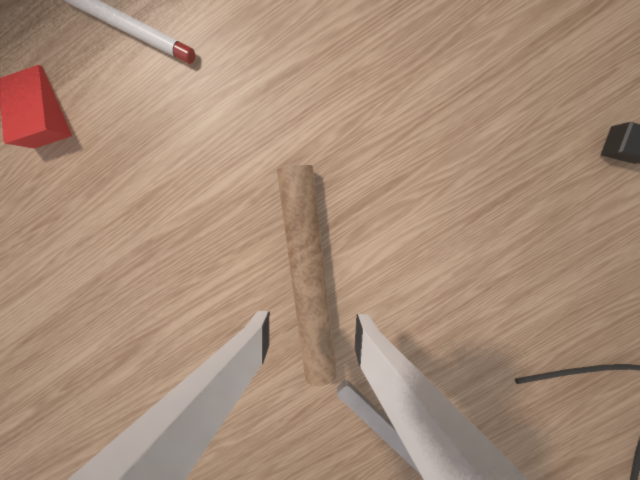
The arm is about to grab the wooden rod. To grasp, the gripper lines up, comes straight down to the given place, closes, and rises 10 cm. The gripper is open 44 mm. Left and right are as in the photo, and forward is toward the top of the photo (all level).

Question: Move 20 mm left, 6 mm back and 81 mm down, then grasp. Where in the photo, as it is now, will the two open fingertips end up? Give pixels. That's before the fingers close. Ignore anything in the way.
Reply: (261, 287) and (316, 289)

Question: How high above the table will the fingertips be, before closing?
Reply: 9 mm

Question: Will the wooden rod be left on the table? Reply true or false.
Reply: true
